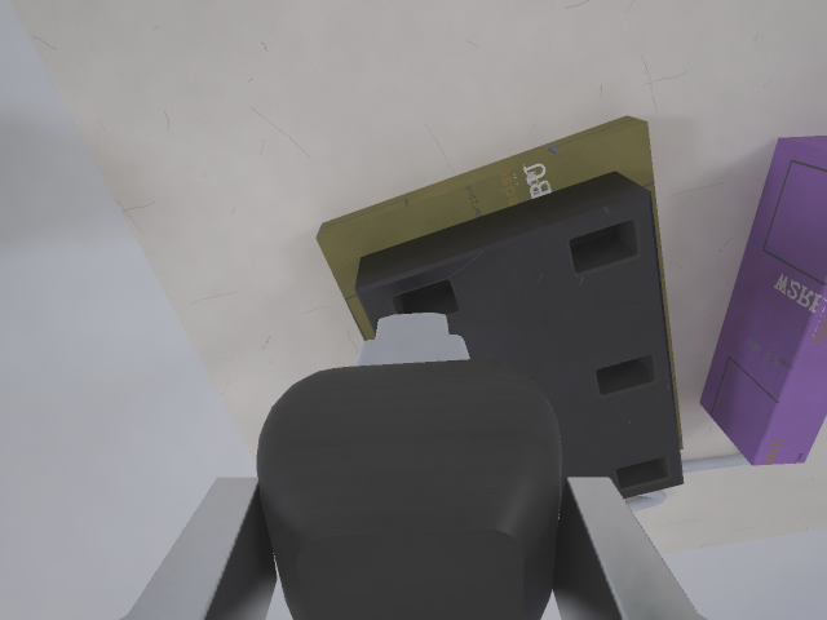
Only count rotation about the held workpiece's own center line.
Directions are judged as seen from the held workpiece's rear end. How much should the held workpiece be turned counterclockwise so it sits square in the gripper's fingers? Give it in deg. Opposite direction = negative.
-4

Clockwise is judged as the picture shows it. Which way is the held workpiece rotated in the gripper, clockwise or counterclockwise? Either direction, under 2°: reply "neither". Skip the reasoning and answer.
counterclockwise

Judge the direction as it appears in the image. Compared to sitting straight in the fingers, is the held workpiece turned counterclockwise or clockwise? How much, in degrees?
4° counterclockwise
